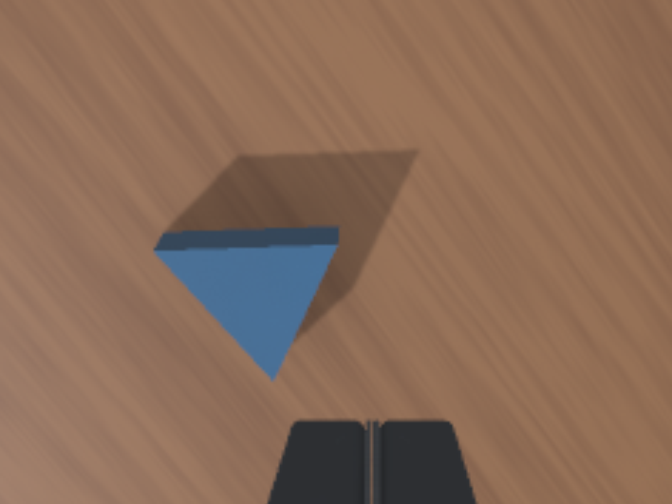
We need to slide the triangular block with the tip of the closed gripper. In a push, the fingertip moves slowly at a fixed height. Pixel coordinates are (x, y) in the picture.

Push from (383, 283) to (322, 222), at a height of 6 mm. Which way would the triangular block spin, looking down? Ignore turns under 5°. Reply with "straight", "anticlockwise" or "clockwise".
anticlockwise
